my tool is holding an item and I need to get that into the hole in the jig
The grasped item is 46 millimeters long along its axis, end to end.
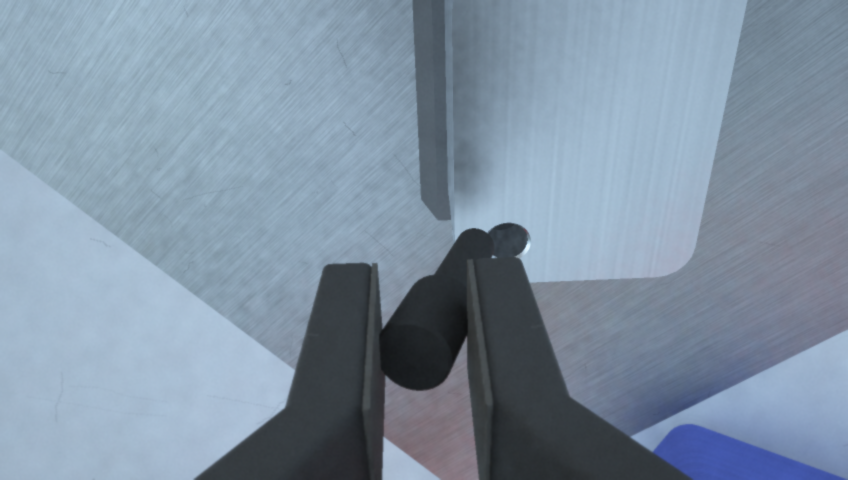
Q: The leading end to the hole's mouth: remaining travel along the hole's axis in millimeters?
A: 11.5 mm

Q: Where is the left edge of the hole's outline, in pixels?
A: (485, 246)

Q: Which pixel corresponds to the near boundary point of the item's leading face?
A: (474, 230)

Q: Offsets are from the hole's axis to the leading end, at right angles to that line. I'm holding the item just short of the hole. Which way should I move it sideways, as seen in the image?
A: Right.

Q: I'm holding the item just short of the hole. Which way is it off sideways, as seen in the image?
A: Left.

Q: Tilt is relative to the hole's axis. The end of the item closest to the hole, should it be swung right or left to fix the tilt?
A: It should be swung left.

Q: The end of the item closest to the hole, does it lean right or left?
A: It leans right.

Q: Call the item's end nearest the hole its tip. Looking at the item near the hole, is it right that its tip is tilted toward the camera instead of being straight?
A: No

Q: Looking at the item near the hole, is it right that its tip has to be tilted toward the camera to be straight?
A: Yes

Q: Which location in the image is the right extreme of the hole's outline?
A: (528, 239)

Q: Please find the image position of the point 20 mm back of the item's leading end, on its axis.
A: (453, 285)

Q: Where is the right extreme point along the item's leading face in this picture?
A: (491, 243)

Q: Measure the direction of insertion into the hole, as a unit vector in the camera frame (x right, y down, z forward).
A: [-0.02, -0.56, 0.83]

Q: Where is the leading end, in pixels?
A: (476, 245)

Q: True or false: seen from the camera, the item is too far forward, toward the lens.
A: True

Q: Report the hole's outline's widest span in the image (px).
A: 43

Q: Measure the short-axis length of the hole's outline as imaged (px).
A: 35

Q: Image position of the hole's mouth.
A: (506, 242)

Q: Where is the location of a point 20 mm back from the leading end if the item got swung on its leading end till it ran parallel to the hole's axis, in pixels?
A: (485, 306)

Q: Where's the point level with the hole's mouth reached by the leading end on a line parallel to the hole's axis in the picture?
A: (471, 215)
